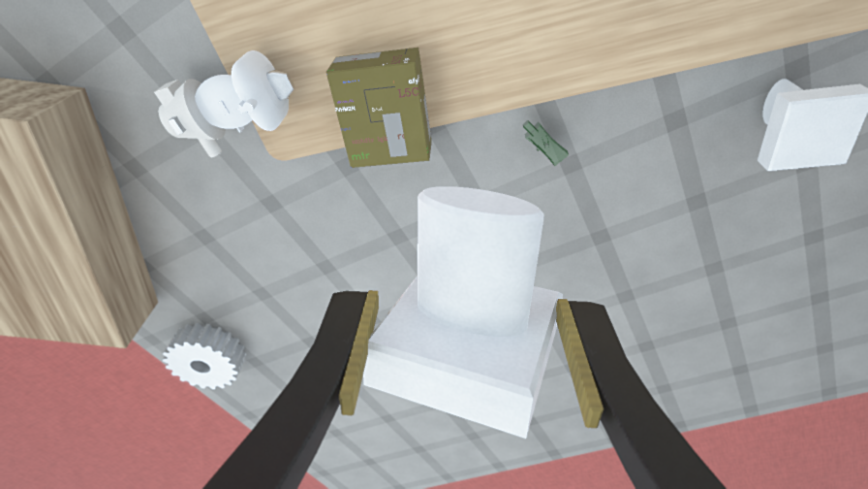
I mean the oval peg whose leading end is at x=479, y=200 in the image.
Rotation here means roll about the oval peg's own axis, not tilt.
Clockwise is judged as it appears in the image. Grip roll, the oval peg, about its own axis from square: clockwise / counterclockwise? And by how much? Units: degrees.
19° clockwise

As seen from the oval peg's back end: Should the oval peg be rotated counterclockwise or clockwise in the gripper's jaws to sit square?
clockwise

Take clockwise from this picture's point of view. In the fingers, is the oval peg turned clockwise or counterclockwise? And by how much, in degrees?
19° clockwise
